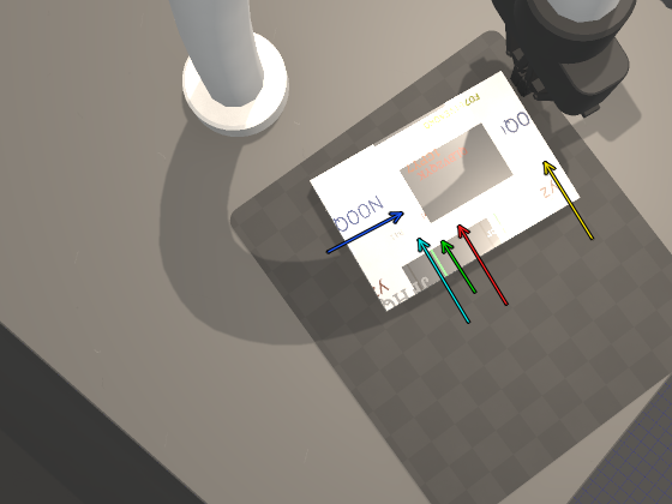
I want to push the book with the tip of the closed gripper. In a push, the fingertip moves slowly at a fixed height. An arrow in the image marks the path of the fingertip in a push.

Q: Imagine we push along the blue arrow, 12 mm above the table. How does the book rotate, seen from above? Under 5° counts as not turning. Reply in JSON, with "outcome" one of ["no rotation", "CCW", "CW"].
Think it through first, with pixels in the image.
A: The push goes from [328, 251] to [401, 213].
In the image, it goes mostly right.
The center of mass is at [443, 191].
The push's line passes through the center of mass.
Pushing right, through the center of mass, slides it with almost no turn.
Answer: {"outcome": "no rotation"}
